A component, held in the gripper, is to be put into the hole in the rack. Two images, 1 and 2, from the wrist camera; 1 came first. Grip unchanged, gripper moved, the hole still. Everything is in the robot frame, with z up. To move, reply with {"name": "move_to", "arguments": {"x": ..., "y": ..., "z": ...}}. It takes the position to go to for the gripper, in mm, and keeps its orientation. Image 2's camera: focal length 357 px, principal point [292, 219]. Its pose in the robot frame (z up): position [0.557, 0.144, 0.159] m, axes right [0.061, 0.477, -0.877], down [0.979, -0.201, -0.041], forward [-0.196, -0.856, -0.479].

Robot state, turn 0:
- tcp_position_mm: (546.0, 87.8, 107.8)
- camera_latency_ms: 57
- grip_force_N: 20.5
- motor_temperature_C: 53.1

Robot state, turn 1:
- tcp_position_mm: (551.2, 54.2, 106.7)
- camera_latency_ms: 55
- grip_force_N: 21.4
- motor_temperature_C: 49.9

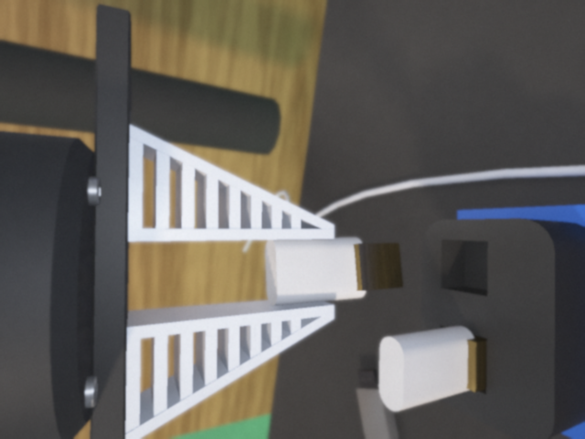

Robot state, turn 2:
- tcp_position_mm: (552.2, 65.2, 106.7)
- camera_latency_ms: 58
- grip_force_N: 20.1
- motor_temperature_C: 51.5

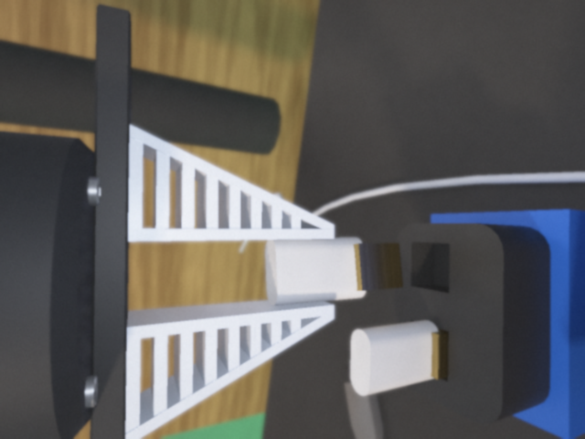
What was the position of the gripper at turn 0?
(546.0, 87.8, 107.8)

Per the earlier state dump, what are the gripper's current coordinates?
(552.2, 65.2, 106.7)

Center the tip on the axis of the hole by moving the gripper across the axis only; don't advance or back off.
{"name": "move_to", "arguments": {"x": 552.9, "y": 69.1, "z": 106.7}}

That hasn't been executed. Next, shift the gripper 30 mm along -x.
{"name": "move_to", "arguments": {"x": 522.2, "y": 65.2, "z": 106.7}}
